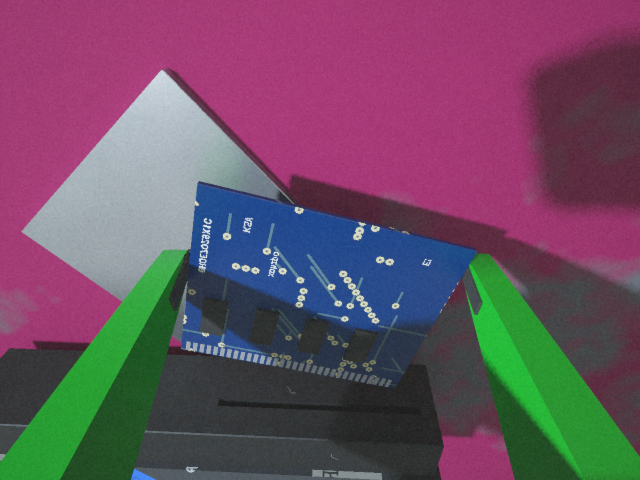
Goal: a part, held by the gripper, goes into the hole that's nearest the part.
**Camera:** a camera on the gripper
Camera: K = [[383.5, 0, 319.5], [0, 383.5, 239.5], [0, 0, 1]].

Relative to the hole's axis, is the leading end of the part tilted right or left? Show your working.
Leading end at (291, 367)
50 mm back along its center line: (337, 235)
If it were straight, that would be at (284, 229)
The difference has a component of 53.0 px right
At about 4.22 px/mm, that's 53.0 / 4.22 = 12.6 mm
Its back end leans asin(12.6 / 50) = 15° that way, so its leading end points left
So: Left

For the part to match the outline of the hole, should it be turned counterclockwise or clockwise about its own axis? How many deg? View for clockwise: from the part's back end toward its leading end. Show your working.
Across its leading end, its midline runs from (185, 347) to (390, 386)
Matched to the hole, that would run from (186, 345) to (390, 388)
So it's rolled about 2° counterclockwise
So: Clockwise, 2°

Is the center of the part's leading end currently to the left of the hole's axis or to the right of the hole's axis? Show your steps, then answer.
Leading end at (291, 367), hole at (318, 406)
Gap along the axis ≈ 19.6 mm
Pushed straight in, it lands at (293, 405)
Its miss has a component of 24.9 px left
Scale that way ≈ 2.99 px/mm
Offset = 24.9 / 2.99 = 8.3 mm
So: Left

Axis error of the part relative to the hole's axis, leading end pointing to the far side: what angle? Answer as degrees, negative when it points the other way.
1

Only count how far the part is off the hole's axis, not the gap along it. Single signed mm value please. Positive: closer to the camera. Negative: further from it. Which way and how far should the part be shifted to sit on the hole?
0.6

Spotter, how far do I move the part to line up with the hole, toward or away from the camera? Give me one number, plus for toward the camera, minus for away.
+0.6 mm

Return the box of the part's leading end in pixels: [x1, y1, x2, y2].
[185, 345, 390, 388]

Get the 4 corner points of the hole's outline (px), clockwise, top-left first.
(219, 398), (419, 407), (420, 414), (217, 405)

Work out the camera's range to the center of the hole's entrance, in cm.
14.0 cm

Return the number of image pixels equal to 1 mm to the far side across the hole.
2.7

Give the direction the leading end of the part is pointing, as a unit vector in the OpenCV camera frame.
[-0.26, 0.81, 0.53]

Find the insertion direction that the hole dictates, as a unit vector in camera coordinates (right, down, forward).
[-0.01, 0.84, 0.55]

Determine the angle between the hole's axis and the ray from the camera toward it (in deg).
33°
